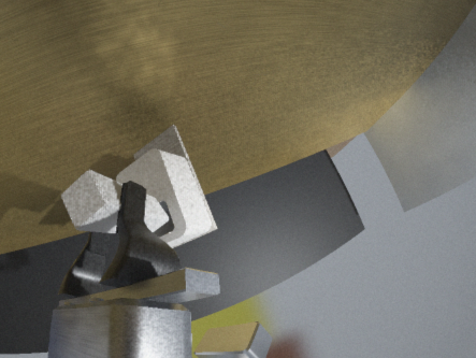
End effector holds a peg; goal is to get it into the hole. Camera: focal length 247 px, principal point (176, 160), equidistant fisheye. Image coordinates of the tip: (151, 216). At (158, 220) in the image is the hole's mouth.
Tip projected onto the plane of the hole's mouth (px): (159, 216)

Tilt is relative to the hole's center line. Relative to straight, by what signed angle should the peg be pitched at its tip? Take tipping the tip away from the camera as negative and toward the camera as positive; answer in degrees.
+18°

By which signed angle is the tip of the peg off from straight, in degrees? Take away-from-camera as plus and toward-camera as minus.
+18°
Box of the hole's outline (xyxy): [142, 199, 175, 240]
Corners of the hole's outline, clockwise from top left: (142, 211), (164, 199), (175, 229), (151, 240)
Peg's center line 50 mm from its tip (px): (110, 206)

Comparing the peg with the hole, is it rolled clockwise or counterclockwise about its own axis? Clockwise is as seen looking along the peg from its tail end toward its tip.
Counterclockwise

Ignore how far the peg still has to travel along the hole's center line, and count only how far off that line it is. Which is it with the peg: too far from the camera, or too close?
Too close to the camera, 1.8 mm.
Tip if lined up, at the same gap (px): (149, 220)
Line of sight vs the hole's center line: 39°

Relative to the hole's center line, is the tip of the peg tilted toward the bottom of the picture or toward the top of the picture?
Down

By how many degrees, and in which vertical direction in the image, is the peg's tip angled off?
5° down

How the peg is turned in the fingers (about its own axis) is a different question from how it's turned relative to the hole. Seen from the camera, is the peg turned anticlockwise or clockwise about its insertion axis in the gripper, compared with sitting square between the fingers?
Anticlockwise

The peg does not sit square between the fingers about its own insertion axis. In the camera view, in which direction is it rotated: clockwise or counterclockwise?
Counterclockwise
